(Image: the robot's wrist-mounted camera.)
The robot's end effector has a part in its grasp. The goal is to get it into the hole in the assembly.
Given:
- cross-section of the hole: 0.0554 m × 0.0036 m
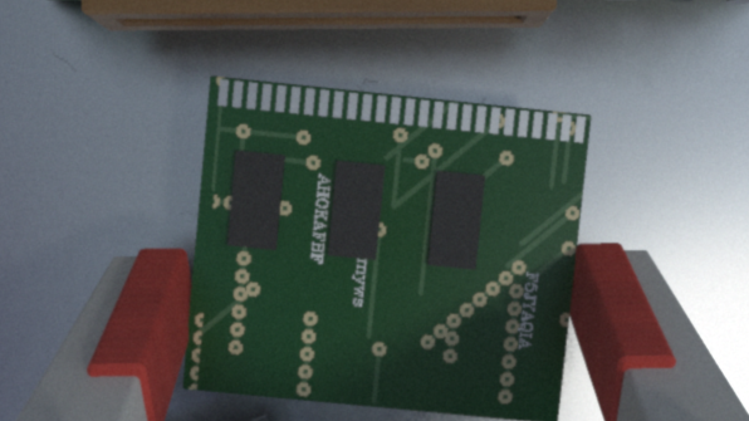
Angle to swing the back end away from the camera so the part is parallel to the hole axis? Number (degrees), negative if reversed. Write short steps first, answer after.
Leading end at (401, 95)
30 mm back along its center line: (380, 308)
If it were straight, that would be at (404, 309)
The difference has a component of 0.1 px farther from the camera
At about 0.73 px/mm, that's 0.1 / 0.73 = 0.1 mm
Its back end leans asin(0.1 / 30) = 0° that way
Answer: 0

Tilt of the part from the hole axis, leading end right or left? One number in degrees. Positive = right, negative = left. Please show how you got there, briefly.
Leading end at (401, 95)
30 mm back along its center line: (380, 308)
If it were straight, that would be at (404, 309)
The difference has a component of 23.4 px left
At about 7.05 px/mm, that's 23.4 / 7.05 = 3.3 mm
Its back end leans asin(3.3 / 30) = 6° that way, so its leading end points right
Answer: +6

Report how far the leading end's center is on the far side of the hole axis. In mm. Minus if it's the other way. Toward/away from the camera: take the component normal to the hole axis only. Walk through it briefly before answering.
Leading end at (401, 95), hole at (323, 21)
Gap along the axis ≈ 10.4 mm
Pushed straight in, it lands at (400, 21)
Its miss has a component of 0.5 px farther from the camera
Scale that way ≈ 1.59 px/mm
Offset = 0.5 / 1.59 = 0.3 mm
Answer: +0.3
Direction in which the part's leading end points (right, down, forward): [0.10, -0.99, -0.05]
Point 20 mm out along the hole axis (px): (325, 165)
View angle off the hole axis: 78 degrees
